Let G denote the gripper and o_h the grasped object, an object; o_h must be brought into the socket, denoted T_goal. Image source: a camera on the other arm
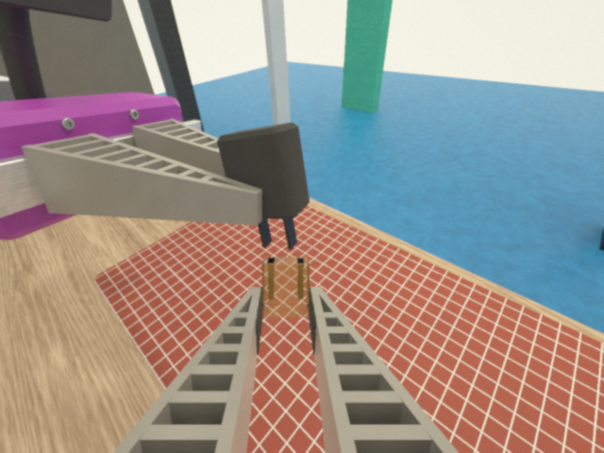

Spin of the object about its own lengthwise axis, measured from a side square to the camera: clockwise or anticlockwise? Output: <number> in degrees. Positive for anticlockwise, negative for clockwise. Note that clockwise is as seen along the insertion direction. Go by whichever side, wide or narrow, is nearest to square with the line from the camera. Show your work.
Across its tip, its midline runs from (266, 245) to (294, 246)
Square to the camera, that would run from (264, 249) to (296, 242)
So it's rolled about 32° clockwise
So: -32
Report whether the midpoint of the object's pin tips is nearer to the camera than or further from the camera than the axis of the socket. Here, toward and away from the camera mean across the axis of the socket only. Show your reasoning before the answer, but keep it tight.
Tip at (280, 246), socket at (285, 260)
Gap along the axis ≈ 5.6 mm
Pushed straight in, it lands at (280, 258)
Its miss has a component of 2.1 px further from the camera
Scale that way ≈ 0.67 px/mm
Offset = 2.1 / 0.67 = 3.1 mm
So: Further
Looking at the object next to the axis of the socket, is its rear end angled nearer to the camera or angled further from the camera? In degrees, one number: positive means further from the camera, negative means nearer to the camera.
-13
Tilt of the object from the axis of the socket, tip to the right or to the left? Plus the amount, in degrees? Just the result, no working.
10° right
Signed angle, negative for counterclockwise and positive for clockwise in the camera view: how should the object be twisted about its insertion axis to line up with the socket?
-27°
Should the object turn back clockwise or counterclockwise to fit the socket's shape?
counterclockwise
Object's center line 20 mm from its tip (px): (271, 203)
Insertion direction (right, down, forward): [0.00, 0.99, 0.15]
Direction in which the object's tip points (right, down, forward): [0.17, 0.92, 0.36]
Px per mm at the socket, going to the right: 2.3
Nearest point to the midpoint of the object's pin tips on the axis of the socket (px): (285, 247)
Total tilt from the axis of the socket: 16°
